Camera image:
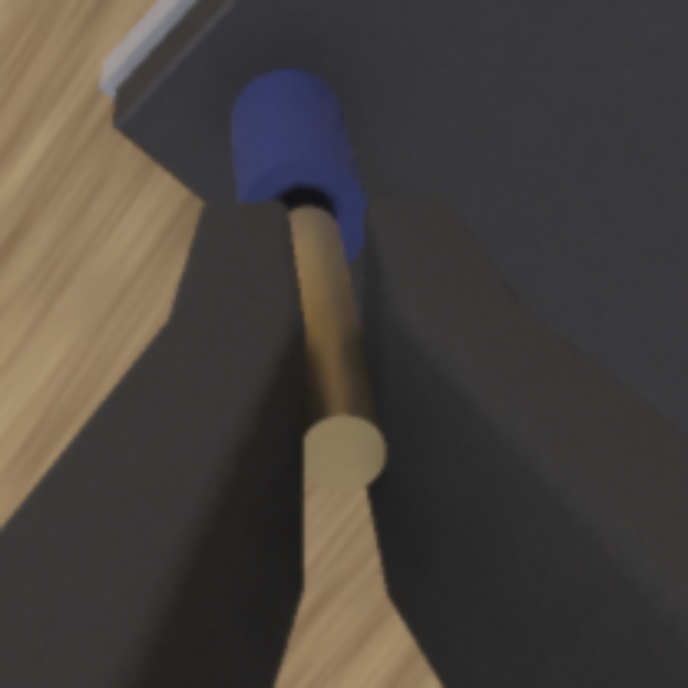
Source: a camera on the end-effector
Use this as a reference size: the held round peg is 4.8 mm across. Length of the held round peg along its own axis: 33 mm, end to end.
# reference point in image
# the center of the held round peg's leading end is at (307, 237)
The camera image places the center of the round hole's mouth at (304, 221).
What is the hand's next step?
It's lined up and straight, so slide it straight in.
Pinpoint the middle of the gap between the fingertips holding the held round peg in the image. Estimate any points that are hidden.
(325, 337)
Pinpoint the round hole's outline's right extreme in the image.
(337, 215)
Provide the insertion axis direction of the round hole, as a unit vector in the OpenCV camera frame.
[0.00, -0.35, 0.94]
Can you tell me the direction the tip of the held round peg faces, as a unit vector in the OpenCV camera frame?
[0.00, -0.35, 0.94]
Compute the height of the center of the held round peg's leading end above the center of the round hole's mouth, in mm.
3.2 mm
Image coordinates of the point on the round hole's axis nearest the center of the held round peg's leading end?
(307, 237)
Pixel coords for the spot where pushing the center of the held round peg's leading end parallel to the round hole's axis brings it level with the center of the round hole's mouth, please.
(304, 221)
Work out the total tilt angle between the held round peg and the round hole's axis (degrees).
0 degrees
